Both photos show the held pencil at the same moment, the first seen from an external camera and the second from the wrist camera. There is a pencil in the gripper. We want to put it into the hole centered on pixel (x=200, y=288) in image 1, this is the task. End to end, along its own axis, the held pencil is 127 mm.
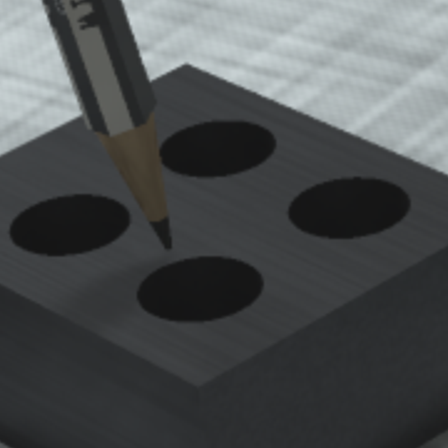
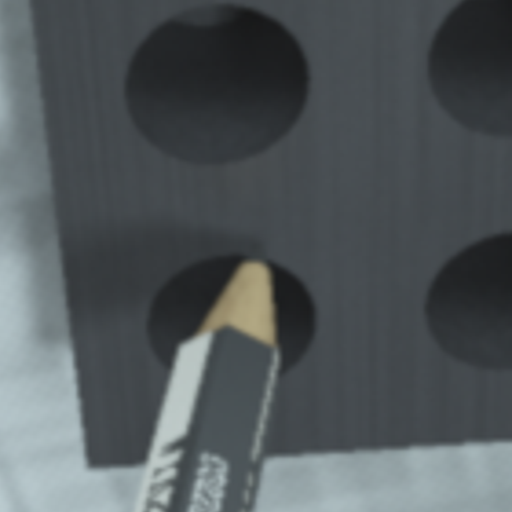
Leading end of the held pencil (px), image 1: (168, 248)
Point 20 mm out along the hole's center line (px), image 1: (183, 155)
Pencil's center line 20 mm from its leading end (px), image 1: (125, 124)
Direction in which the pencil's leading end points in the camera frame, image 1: [0.27, 0.84, 0.46]
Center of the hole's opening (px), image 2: (231, 324)
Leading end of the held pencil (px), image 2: (260, 246)
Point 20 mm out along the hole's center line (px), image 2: (239, 454)
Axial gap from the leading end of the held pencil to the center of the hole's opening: 1.1 mm
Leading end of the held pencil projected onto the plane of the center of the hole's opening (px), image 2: (259, 240)
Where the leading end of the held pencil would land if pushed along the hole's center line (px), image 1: (169, 255)
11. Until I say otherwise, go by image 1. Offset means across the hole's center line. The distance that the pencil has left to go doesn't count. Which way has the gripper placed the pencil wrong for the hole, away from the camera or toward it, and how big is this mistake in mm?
Away from the camera, 9.7 mm.
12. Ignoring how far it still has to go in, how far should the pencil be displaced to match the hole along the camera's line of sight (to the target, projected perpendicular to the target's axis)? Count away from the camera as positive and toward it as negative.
-9.7 mm
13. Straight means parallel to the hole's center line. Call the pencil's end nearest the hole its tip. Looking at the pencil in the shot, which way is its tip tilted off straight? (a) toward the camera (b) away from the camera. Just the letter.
b
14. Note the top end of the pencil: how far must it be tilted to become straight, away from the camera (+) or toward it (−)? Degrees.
2°
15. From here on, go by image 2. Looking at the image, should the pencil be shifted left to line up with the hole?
Yes
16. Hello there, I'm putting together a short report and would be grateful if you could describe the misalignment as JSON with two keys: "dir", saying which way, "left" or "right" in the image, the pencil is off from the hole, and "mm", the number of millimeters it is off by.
{"dir": "right", "mm": 3.3}
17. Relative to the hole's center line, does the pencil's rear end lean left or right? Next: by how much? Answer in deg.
9 degrees left
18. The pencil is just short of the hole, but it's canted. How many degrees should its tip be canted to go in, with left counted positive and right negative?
+9°
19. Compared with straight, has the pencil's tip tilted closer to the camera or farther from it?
Farther from the camera.
